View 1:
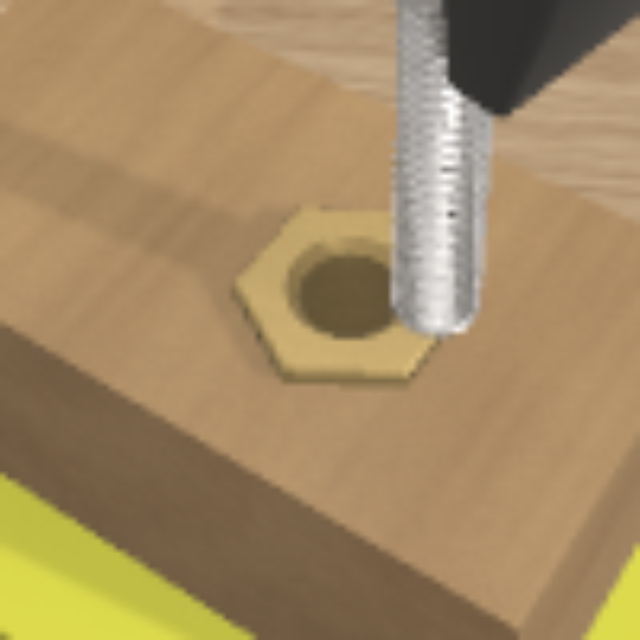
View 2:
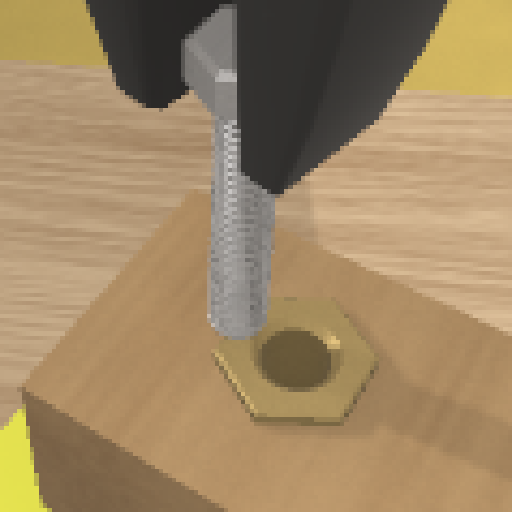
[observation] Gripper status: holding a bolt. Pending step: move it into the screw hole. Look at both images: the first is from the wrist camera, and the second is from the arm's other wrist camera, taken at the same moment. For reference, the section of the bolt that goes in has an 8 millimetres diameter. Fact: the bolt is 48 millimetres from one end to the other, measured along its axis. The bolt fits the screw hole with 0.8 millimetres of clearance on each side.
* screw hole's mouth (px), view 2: [296, 353]
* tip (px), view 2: [237, 316]
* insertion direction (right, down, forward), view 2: [0.02, 0.74, 0.68]

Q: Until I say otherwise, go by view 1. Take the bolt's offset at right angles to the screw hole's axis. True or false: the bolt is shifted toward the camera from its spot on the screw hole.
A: True

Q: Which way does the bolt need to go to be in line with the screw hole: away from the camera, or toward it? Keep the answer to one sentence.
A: It needs to go away from the camera.
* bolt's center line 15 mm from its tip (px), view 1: [440, 194]
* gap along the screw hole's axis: 2.6 mm
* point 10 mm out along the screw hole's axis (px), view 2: [301, 306]

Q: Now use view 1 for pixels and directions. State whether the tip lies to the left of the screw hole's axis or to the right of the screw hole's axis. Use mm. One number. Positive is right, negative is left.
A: 7.9
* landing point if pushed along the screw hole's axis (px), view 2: [236, 328]
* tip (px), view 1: [435, 303]
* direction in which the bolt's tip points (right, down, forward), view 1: [0.02, 0.74, 0.67]
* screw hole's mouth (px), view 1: [349, 286]
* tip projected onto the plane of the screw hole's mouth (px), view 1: [434, 321]
